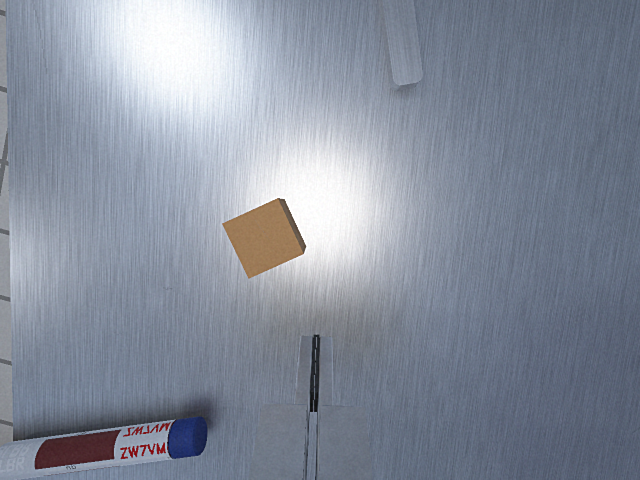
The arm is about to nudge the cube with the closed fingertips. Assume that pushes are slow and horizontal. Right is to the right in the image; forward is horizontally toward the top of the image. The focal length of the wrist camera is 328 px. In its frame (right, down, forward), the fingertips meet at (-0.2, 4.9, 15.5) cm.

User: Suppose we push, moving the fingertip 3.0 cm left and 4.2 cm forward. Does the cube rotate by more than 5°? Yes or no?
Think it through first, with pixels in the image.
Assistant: The push goes from (316, 343) to (251, 257).
In the image, it goes mostly up.
The center of mass is at (268, 236). Projected to the push's height, it's at (264, 237).
The push's line passes left of the center of mass.
Pushing up, left of the center of mass, turns it clockwise.
Answer: Yes

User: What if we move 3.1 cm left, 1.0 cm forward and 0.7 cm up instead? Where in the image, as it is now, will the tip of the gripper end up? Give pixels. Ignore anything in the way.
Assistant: (246, 329)

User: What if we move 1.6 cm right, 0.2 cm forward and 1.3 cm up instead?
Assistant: (352, 352)

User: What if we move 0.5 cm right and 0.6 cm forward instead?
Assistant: (327, 332)

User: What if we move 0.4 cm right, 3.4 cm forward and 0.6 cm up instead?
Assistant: (325, 275)
